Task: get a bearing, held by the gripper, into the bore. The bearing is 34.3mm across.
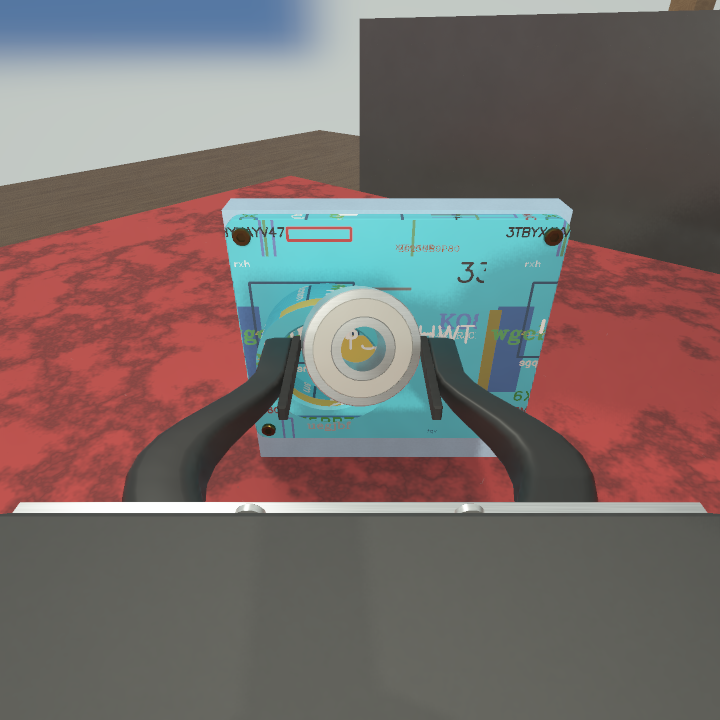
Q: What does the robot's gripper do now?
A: Swing the bearing's rear end 9° left and 22° away from the camera, pivoting on its leading end. Shift the bearing 9 mm left and 15 mm away from the camera. Then guide it straight in.
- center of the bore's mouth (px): (327, 368)
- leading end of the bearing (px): (356, 341)
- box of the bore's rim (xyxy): [276, 323, 378, 407]
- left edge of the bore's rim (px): (276, 365)
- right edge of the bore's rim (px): (378, 371)
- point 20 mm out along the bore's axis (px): (323, 406)
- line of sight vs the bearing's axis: 14°
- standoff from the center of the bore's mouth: 7 mm
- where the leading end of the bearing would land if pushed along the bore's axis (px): (356, 330)
